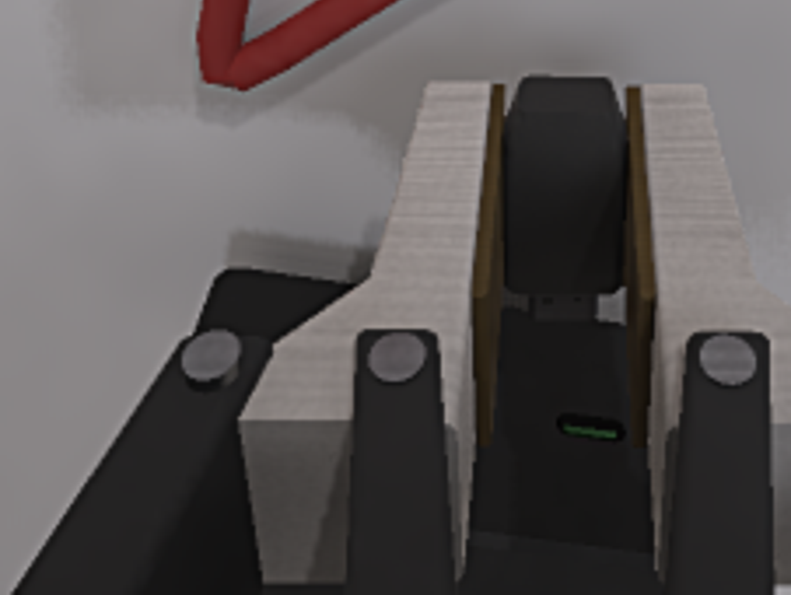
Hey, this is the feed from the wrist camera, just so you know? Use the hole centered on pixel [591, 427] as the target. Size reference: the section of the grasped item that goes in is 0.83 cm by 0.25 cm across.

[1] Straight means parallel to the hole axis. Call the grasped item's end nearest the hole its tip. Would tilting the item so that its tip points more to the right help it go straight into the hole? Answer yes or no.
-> no
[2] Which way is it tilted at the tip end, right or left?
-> right
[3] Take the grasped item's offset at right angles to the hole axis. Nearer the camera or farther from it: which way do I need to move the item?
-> Farther from it.
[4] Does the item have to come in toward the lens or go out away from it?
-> out
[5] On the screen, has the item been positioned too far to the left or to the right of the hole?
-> It has been positioned too far to the left.
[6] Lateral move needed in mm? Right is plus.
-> 6.8 mm
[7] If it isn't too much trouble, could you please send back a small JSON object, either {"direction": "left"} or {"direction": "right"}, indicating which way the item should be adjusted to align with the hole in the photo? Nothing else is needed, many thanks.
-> {"direction": "right"}
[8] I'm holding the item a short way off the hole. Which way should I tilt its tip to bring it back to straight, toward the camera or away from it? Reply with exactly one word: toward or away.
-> toward
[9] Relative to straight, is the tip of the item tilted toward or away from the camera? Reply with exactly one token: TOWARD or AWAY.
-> AWAY
